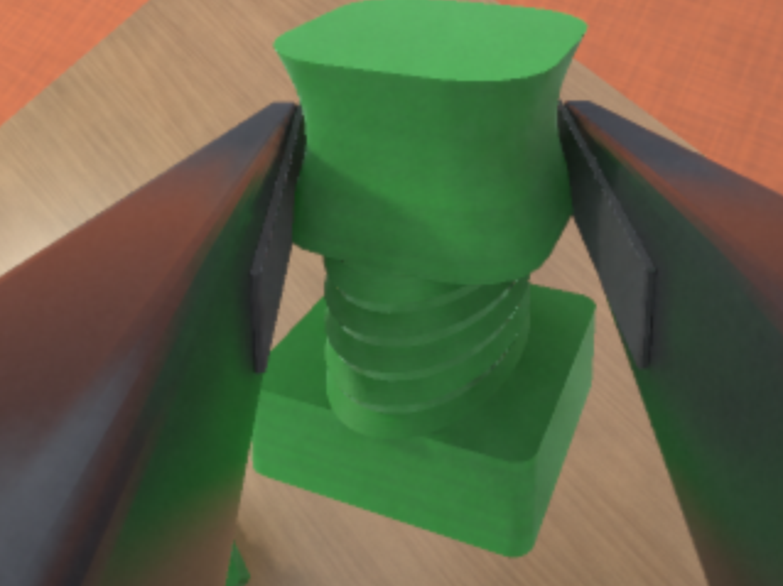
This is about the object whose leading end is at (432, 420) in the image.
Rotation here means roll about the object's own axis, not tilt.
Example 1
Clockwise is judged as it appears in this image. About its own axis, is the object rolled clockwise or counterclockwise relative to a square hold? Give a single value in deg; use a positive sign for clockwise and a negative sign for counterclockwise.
24
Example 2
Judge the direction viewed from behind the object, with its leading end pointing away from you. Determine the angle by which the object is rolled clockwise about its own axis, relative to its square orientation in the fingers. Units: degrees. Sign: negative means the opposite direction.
24
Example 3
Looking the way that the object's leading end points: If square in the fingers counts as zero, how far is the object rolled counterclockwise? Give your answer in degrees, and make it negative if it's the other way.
-24
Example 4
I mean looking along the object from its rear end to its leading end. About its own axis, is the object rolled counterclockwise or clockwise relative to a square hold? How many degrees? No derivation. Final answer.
24 degrees clockwise
